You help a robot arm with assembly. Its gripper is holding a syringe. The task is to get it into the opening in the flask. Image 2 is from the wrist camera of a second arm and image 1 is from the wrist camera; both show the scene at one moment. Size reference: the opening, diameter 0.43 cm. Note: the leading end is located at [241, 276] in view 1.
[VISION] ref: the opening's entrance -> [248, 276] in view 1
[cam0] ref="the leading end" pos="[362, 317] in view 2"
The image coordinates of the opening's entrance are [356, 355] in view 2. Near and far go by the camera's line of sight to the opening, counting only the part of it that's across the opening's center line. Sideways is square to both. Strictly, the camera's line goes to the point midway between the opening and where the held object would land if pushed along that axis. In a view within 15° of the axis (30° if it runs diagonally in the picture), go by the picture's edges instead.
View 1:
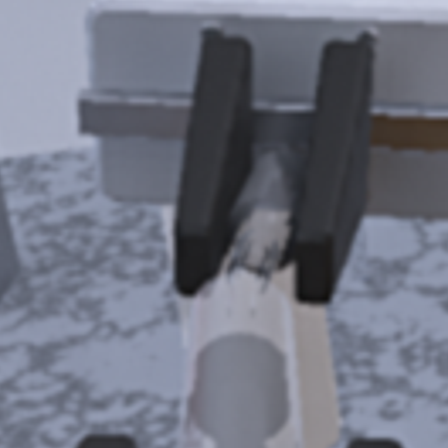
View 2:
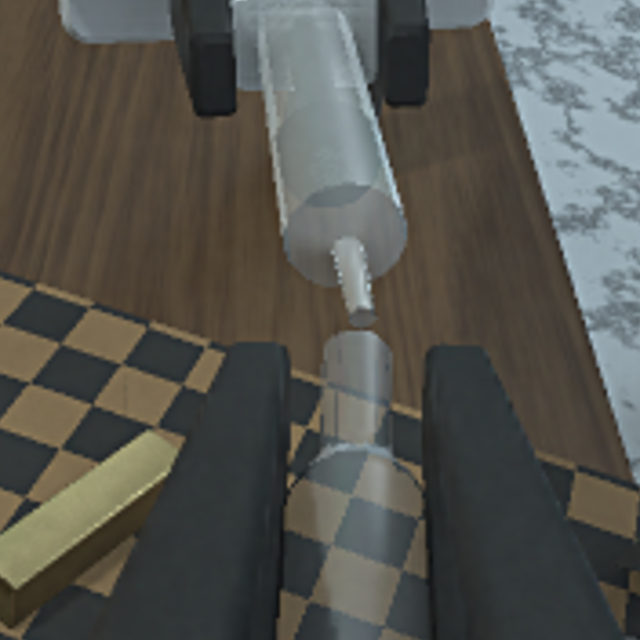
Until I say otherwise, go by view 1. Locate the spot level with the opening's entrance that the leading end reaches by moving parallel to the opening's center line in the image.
[244, 267]
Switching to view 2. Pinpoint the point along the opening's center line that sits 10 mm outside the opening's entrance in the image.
[357, 298]
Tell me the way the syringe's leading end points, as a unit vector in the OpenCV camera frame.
[0.13, 0.48, -0.87]
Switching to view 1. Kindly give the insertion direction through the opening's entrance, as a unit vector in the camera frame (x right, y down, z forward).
[0.13, -0.27, 0.96]
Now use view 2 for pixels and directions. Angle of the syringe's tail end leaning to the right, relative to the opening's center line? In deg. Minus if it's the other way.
-7
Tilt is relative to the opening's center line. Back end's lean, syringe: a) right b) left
b
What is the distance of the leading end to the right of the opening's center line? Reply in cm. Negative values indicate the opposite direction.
0.1
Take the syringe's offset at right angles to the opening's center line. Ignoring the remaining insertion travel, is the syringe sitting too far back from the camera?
No.
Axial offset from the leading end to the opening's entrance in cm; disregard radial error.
0.5 cm
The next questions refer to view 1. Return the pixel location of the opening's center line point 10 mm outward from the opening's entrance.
[240, 295]
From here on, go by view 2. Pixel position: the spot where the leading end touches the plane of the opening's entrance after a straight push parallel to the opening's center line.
[362, 345]
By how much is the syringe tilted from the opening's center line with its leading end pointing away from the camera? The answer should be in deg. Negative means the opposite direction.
-5
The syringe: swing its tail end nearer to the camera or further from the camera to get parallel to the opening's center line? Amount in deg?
5° nearer
